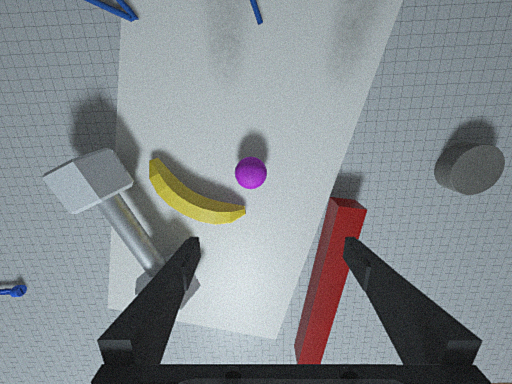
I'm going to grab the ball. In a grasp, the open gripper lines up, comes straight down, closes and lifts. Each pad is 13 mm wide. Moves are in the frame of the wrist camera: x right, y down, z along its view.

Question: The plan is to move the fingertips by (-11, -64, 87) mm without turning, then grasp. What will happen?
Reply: It's held firmly, and lifts cleanly.

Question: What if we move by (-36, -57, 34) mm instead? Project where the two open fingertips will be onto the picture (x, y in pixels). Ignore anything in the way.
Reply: (167, 167) and (283, 167)

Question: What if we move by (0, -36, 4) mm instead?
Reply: (201, 192) and (341, 192)
